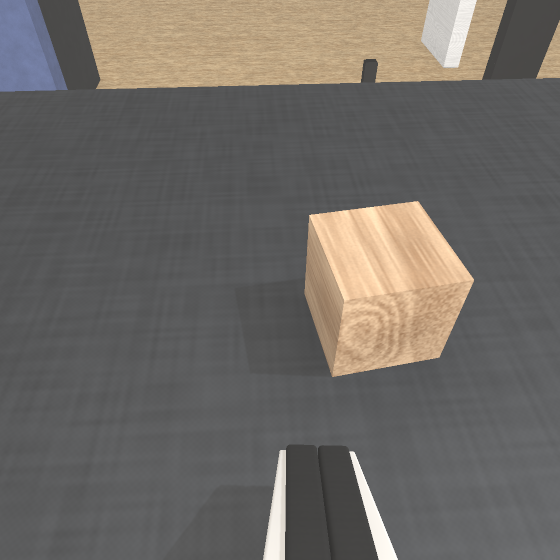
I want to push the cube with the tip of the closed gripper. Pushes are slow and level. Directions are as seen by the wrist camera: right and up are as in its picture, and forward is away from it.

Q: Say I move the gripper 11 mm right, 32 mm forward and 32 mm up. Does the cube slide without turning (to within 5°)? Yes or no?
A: No
